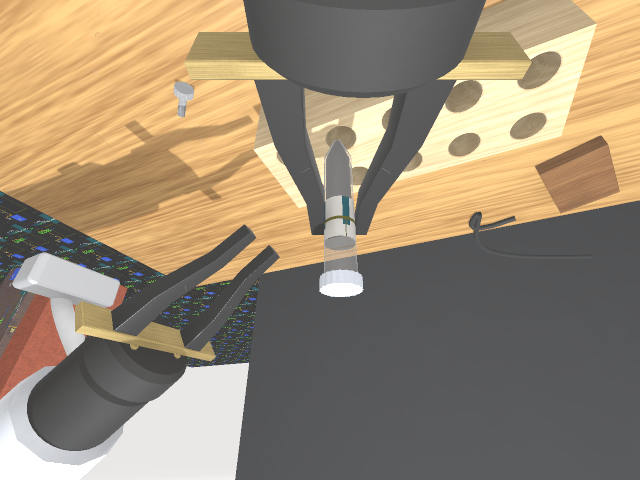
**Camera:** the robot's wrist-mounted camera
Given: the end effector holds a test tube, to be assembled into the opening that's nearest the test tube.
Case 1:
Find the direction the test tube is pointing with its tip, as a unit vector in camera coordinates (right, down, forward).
[0.01, -0.88, 0.48]
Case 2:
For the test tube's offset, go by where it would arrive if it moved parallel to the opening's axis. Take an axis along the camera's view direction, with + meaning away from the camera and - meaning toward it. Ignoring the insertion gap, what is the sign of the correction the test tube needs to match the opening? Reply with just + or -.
+
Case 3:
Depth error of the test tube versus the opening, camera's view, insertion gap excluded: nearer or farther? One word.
nearer
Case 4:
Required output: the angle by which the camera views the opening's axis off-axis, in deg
39
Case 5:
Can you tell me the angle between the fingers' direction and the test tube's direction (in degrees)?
94
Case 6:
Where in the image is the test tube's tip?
(337, 141)
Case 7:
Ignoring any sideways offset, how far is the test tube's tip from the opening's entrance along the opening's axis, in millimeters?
9.1 mm
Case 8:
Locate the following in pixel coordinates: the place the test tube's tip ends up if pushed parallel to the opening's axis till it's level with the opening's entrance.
(336, 133)
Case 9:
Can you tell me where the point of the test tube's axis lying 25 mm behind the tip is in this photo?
(337, 169)
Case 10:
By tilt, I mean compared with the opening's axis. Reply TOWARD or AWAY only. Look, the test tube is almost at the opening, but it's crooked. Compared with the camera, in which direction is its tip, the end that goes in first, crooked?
TOWARD
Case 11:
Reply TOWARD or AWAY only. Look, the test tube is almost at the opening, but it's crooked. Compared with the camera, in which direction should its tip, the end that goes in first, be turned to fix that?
AWAY
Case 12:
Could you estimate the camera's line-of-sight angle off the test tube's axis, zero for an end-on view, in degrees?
43
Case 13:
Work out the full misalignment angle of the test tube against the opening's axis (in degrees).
4
